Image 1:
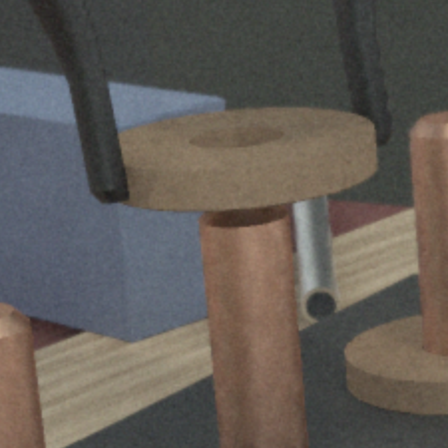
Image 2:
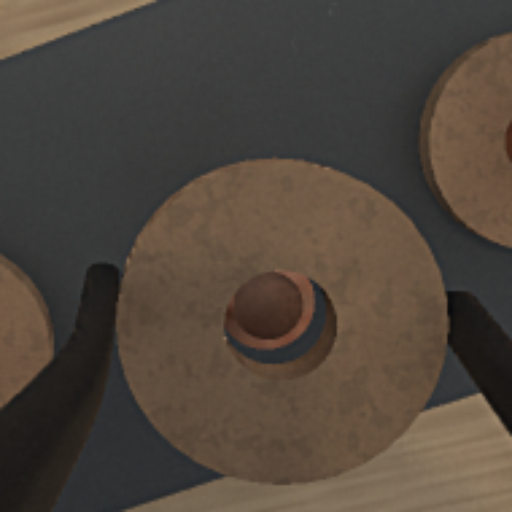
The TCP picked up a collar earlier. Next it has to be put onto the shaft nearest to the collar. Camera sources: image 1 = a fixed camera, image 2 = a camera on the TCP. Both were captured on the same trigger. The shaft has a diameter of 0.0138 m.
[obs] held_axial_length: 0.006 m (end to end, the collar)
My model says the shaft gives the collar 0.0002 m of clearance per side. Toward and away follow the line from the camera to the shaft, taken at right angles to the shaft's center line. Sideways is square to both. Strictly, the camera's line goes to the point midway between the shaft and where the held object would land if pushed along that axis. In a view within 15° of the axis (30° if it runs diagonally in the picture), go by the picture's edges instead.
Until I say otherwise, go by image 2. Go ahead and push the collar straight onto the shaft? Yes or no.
Yes. It's lined up and straight, so push it straight on.
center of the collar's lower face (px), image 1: (240,177)
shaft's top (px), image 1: (242,203)
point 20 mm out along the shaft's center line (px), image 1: (230,73)
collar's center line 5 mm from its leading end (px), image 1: (237,145)
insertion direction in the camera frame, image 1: [0.08, 0.94, 0.32]
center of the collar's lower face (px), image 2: (272,312)
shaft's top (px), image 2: (267,305)
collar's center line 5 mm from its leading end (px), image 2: (279,323)
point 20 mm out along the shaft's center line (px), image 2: (294,351)
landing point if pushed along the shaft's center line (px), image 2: (268,304)
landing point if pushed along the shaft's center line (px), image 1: (242,203)
